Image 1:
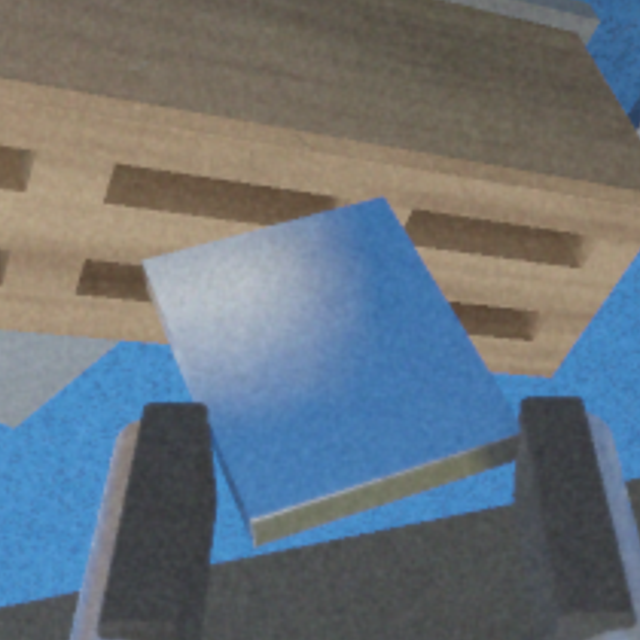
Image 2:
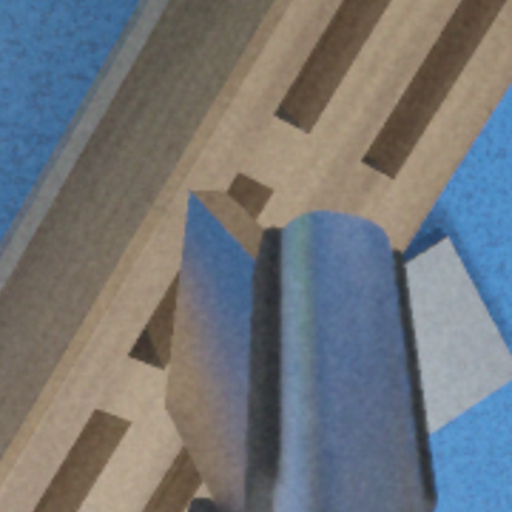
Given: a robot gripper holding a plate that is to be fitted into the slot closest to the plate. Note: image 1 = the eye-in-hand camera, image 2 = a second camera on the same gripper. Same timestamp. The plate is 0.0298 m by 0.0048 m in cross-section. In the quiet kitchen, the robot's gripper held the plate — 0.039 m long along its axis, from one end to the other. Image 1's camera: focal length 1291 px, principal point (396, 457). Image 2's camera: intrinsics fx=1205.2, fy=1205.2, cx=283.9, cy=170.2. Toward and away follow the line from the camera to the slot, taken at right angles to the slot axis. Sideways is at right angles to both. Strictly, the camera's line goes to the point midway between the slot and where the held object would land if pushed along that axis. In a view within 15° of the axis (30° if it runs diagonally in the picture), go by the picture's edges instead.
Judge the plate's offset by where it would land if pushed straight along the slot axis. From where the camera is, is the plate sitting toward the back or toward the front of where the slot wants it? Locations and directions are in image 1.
front

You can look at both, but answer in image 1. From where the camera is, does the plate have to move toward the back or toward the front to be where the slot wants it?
back

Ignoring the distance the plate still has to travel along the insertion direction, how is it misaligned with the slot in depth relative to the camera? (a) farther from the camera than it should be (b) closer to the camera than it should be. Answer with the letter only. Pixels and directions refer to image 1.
b

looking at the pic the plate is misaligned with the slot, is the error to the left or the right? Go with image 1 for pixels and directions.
to the right

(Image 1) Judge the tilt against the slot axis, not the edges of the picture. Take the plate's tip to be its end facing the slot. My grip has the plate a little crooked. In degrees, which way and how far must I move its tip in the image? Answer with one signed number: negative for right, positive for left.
-6.8°

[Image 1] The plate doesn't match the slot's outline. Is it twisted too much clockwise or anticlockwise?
anticlockwise

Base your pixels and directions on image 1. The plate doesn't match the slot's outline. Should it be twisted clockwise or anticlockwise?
clockwise
